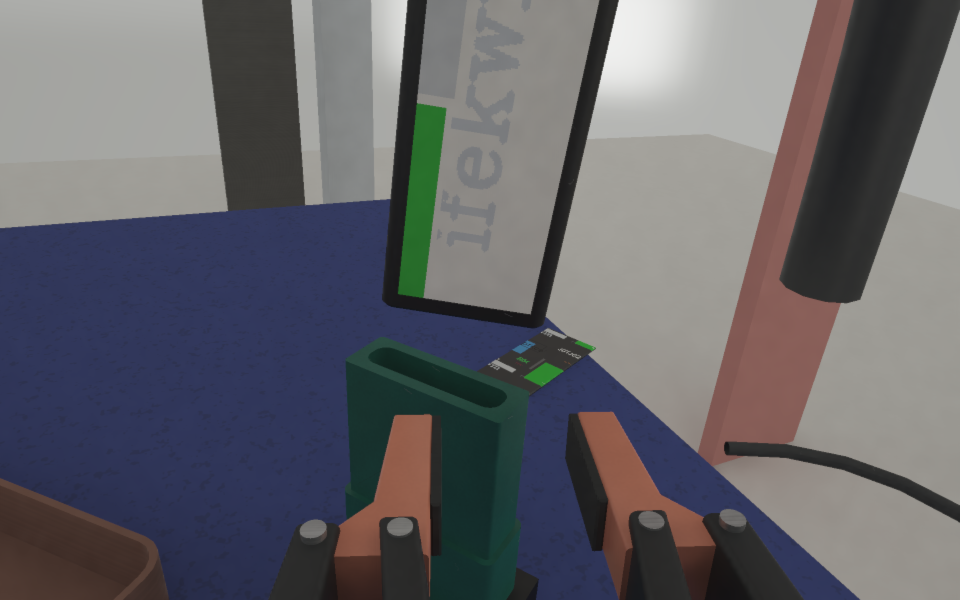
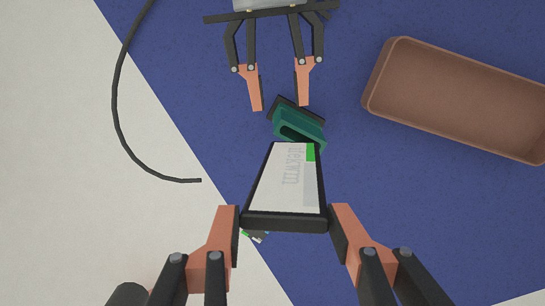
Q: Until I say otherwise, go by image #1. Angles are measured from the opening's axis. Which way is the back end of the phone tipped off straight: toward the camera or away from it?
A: The back end is tipped toward the camera.

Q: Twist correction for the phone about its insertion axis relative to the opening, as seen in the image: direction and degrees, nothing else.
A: clockwise 29°

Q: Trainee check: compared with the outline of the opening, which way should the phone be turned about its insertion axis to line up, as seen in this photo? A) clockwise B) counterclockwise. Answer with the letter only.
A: A

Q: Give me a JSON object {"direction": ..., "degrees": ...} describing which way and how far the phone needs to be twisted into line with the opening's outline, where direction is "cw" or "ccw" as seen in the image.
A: {"direction": "cw", "degrees": 29}

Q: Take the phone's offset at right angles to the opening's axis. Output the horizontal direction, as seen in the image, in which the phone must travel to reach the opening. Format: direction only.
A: left

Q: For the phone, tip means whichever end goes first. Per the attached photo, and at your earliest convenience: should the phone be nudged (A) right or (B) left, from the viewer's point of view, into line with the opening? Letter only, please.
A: B

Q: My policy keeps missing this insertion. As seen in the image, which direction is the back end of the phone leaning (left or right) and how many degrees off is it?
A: Right, 5 degrees

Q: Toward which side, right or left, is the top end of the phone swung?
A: right

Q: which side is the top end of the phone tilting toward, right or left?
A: right
